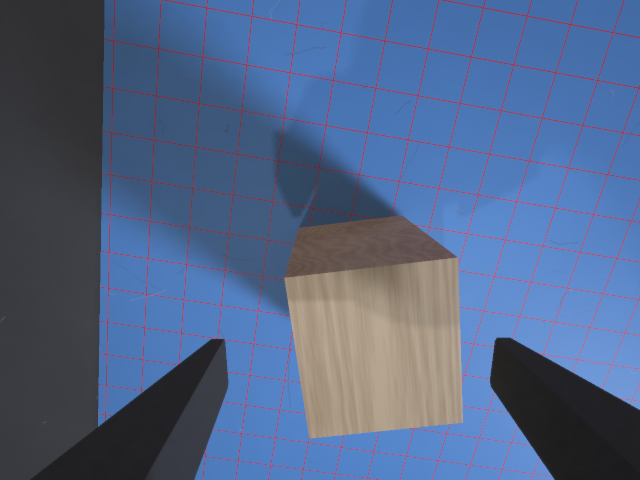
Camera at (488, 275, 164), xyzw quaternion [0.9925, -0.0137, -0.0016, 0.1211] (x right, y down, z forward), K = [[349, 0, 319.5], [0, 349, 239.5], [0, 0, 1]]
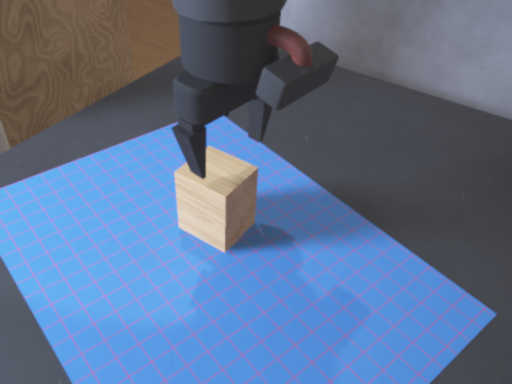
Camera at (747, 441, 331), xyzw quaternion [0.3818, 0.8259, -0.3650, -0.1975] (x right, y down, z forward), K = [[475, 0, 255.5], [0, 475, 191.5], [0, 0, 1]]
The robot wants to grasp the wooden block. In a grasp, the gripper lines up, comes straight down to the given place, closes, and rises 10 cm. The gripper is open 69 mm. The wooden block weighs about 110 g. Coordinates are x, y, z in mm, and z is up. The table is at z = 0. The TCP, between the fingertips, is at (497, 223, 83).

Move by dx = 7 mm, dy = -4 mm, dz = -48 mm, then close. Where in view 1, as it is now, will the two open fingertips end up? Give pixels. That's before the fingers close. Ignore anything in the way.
(277, 301) and (451, 300)

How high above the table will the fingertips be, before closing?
35 mm

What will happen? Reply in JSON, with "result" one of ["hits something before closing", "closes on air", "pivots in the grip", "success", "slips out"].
{"result": "success"}

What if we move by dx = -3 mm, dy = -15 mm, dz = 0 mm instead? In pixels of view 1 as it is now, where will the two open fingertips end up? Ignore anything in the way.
(222, 410) and (477, 409)
